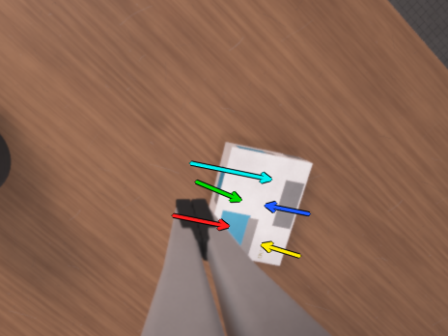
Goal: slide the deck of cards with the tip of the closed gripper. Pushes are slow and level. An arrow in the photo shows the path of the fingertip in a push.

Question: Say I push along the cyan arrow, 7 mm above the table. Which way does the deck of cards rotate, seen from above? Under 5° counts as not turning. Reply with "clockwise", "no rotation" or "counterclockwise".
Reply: clockwise

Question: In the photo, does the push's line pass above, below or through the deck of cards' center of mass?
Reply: Above it

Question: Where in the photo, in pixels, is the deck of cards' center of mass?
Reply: [252, 203]

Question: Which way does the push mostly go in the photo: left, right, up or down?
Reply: right

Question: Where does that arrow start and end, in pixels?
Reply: From [191, 163] to [269, 179]
